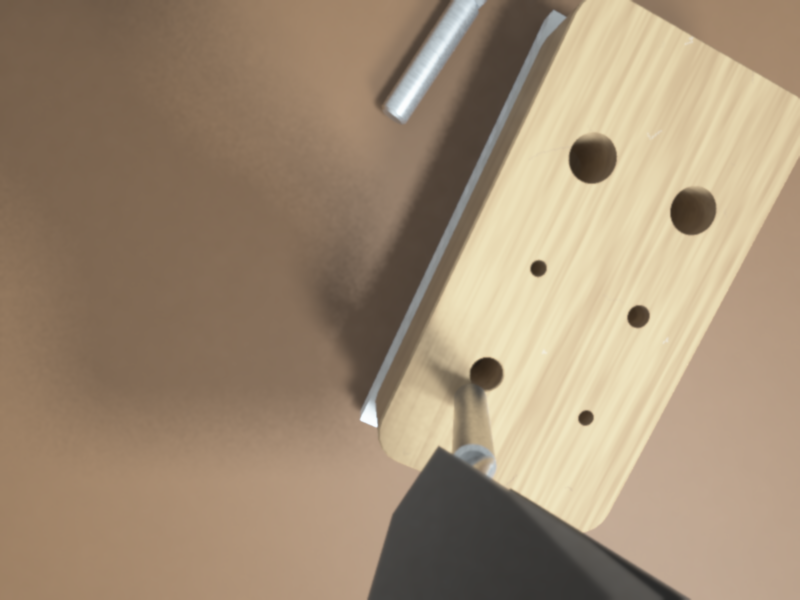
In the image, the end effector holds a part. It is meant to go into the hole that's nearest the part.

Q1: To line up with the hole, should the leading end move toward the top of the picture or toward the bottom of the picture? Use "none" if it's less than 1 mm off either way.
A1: up
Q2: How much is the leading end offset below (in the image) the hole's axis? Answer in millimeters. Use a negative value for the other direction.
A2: 5.3
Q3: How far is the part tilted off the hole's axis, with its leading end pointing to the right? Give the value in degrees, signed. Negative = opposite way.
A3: 11.5
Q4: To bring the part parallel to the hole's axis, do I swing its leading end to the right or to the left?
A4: left
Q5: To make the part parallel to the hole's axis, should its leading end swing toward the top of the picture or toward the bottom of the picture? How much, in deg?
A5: 0.5° down
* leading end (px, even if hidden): (470, 398)
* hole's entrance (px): (486, 373)
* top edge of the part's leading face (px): (470, 385)
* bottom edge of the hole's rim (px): (486, 390)
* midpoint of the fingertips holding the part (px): (461, 503)
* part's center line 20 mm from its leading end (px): (472, 435)
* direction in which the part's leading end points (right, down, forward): [0.12, -0.14, 0.98]
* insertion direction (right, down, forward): [-0.08, -0.14, 0.99]
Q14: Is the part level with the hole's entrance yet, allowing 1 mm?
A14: yes
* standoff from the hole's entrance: 0.7 mm
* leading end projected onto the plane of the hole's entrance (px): (469, 397)
